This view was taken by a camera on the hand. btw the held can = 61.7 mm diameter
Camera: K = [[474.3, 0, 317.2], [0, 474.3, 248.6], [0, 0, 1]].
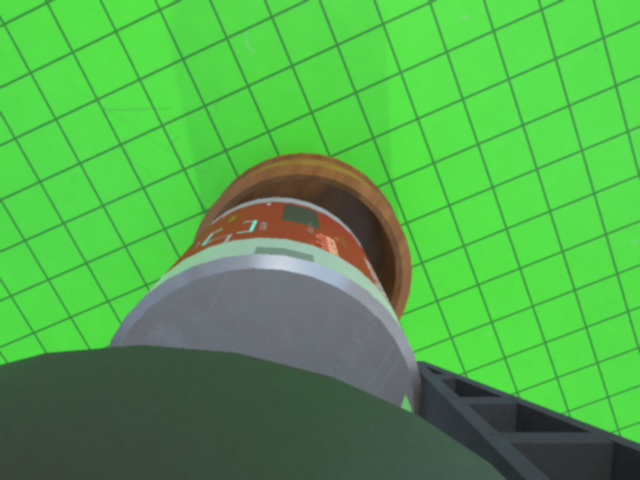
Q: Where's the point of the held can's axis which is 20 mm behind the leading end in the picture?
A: (276, 310)
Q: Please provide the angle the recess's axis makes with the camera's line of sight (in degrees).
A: 18
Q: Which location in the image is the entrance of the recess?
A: (300, 276)
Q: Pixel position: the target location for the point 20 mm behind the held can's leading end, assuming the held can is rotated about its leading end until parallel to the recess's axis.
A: (273, 310)
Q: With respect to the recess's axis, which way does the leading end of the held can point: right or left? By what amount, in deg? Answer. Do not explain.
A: 2° left
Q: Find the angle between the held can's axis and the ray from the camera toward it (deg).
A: 19
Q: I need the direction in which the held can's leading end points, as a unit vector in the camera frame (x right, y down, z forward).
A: [-0.03, -0.25, 0.97]
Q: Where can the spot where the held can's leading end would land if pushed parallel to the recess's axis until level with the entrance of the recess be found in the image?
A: (281, 277)
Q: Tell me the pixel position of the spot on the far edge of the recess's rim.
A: (284, 363)
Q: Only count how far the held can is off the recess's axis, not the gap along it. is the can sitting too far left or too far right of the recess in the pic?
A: too far left
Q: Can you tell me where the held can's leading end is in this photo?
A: (279, 288)
